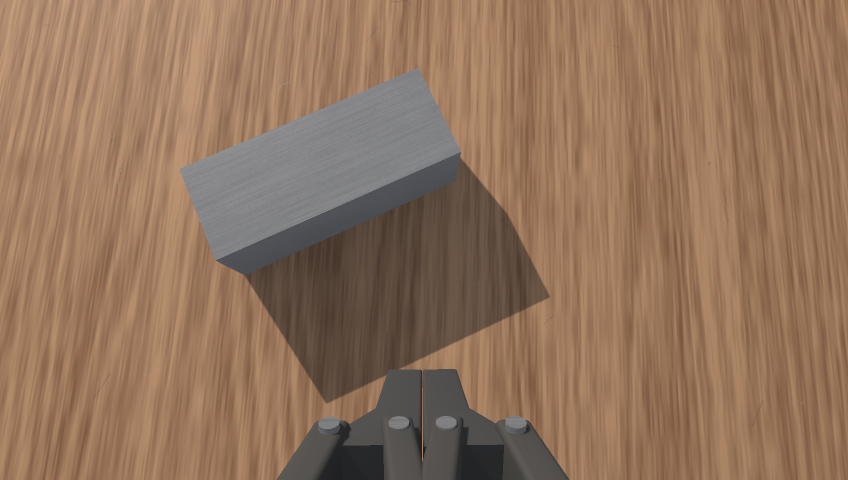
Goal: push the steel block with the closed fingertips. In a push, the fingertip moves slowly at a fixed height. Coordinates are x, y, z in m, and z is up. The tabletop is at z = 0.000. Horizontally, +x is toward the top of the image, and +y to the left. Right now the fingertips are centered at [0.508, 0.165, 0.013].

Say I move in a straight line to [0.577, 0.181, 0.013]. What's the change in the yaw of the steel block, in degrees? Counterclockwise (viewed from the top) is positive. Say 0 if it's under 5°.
21

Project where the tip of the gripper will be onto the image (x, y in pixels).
[365, 156]

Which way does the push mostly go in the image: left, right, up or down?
up

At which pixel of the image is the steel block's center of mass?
[328, 175]

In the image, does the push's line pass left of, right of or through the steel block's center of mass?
Right of it
